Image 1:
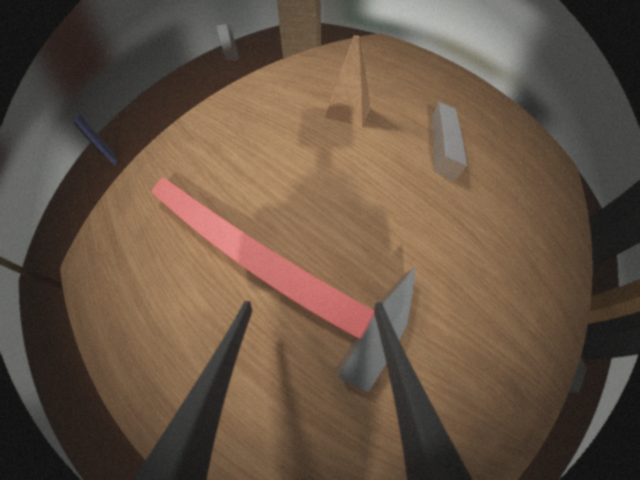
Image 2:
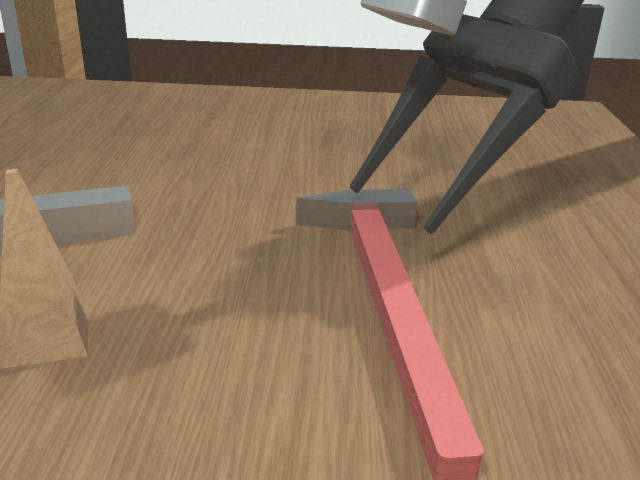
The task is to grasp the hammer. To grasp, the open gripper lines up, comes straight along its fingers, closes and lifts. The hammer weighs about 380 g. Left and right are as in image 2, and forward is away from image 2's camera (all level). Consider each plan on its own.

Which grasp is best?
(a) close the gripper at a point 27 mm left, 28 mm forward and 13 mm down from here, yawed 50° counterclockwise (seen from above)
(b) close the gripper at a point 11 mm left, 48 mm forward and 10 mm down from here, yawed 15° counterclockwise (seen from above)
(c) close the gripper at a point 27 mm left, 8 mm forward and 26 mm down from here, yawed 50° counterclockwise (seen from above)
(c)

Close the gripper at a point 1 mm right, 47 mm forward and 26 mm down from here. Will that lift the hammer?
Yes

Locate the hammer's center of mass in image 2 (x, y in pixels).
(370, 222)

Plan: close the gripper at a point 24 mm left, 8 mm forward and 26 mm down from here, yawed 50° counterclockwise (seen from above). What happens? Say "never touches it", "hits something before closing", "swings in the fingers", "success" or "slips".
success

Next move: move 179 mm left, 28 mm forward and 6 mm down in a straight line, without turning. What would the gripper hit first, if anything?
Nothing

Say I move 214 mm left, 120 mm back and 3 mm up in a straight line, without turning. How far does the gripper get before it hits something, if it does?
All the way

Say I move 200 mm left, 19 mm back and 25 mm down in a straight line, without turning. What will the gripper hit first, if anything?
The steel bar

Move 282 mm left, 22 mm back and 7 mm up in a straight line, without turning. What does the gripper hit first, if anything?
Nothing
